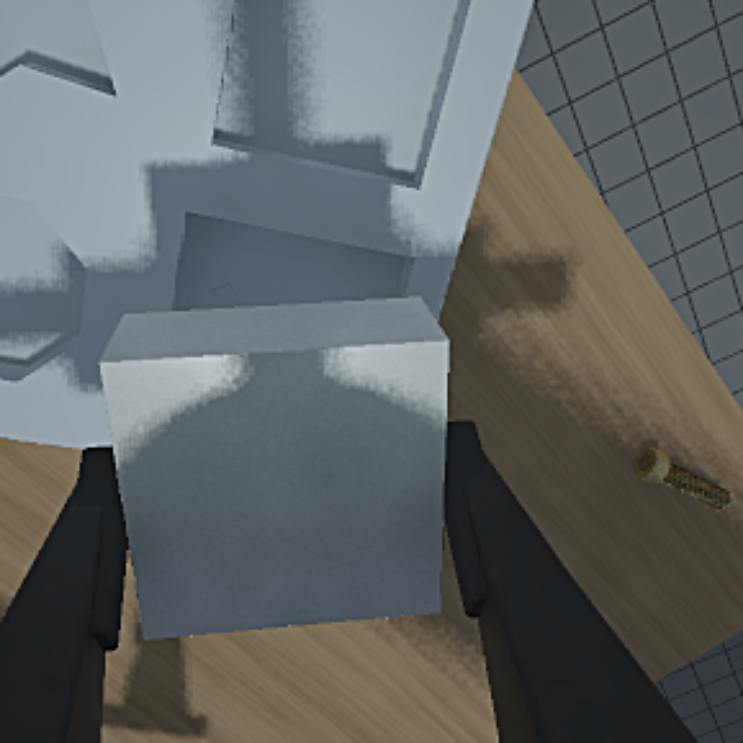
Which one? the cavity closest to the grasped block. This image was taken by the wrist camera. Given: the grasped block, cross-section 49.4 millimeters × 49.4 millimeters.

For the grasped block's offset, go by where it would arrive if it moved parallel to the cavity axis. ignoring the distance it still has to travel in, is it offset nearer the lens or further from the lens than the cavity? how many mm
further from the lens, 1.2 mm

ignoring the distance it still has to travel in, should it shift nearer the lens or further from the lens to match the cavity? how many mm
nearer the lens, 1.2 mm

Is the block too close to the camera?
No.

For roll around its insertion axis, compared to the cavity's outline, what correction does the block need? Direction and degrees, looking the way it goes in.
Clockwise 14°

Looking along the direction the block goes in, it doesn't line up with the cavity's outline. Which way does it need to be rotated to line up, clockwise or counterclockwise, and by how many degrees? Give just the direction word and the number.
clockwise 14

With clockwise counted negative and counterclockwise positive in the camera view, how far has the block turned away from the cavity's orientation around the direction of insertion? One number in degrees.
+14°
